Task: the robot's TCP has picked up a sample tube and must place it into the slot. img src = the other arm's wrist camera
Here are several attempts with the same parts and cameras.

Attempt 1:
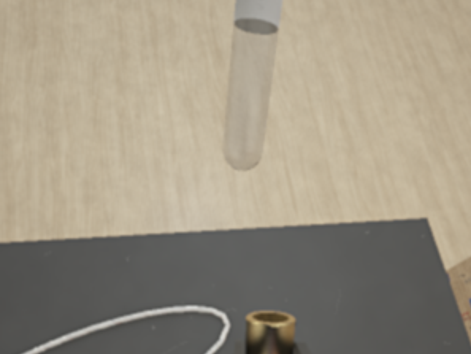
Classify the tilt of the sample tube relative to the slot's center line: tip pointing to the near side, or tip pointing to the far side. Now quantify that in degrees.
8° to the far side
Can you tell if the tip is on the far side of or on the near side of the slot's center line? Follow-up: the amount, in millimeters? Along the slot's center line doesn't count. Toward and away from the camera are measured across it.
3 mm to the near side
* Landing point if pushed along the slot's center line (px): (236, 318)

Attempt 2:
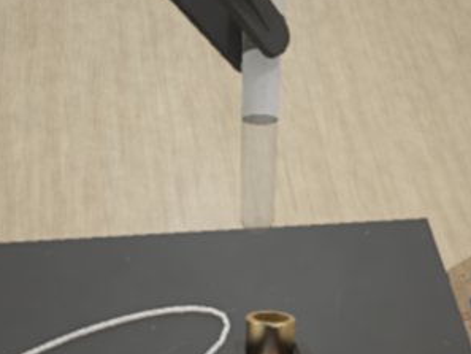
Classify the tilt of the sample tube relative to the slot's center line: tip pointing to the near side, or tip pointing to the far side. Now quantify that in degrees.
2° to the near side
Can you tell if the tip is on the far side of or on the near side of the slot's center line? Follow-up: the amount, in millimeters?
9 mm to the far side
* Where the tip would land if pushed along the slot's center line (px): (253, 310)

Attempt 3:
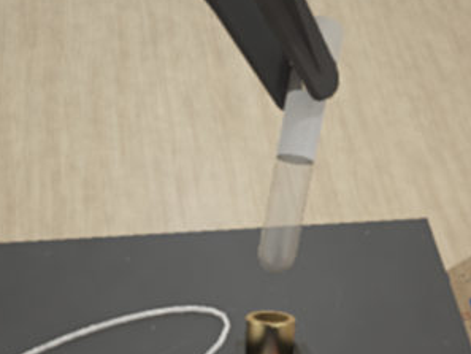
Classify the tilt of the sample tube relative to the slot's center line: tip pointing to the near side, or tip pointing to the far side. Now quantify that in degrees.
5° to the near side
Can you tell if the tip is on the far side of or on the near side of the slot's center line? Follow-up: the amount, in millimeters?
0 mm
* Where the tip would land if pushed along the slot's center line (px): (271, 317)

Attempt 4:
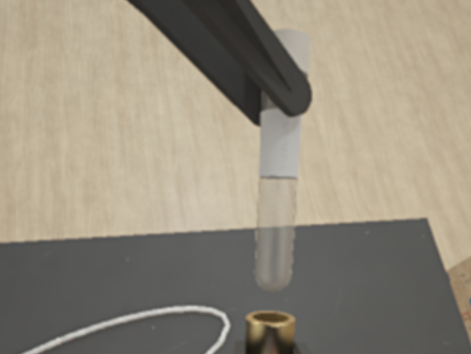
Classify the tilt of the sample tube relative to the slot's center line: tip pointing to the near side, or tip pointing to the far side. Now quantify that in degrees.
0°
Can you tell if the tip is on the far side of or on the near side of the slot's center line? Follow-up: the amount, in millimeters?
0 mm
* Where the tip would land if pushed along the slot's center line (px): (270, 317)

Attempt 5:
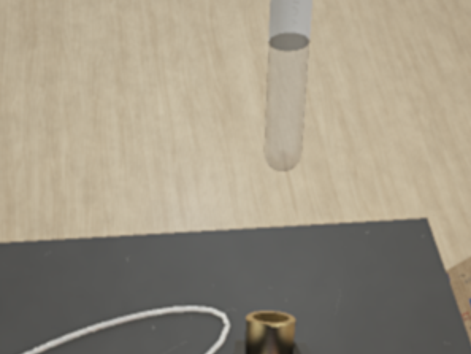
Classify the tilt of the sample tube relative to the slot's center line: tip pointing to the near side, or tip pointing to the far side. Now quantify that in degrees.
0°
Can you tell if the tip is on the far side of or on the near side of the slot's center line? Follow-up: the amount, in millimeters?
5 mm to the far side
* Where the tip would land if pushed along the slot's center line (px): (274, 314)

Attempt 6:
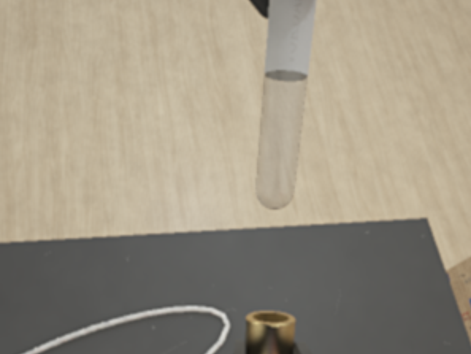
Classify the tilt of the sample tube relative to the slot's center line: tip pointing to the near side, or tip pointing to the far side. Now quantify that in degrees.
6° to the far side
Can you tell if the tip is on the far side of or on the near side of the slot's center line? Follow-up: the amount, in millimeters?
2 mm to the near side
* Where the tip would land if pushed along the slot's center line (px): (267, 318)

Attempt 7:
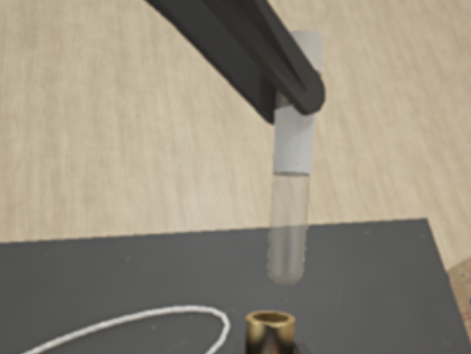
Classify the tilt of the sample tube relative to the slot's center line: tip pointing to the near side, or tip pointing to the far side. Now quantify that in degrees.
1° to the near side
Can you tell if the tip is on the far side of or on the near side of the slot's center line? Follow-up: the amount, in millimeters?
3 mm to the far side
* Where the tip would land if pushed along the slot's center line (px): (282, 315)

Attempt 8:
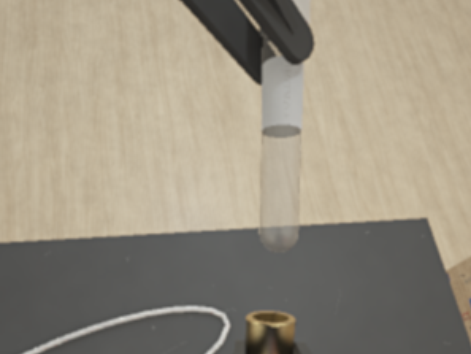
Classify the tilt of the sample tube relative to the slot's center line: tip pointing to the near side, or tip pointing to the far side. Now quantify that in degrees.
6° to the near side
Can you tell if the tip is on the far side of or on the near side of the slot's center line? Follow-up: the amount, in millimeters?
4 mm to the near side
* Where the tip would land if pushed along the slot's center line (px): (274, 320)
